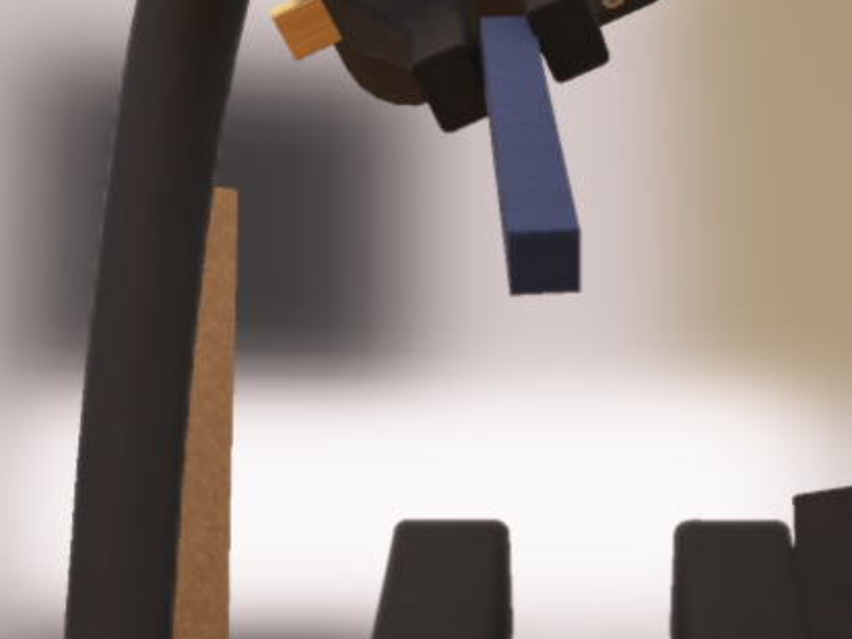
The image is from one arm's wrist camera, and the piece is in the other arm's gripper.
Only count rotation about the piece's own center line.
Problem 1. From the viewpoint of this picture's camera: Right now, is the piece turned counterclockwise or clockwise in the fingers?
clockwise
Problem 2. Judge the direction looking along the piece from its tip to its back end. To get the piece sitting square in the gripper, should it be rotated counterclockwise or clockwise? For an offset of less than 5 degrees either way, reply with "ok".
counterclockwise
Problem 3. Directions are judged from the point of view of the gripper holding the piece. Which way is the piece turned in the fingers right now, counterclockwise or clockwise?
counterclockwise
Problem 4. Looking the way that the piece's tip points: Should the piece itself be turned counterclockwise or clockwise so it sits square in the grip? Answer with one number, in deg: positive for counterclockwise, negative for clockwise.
-23
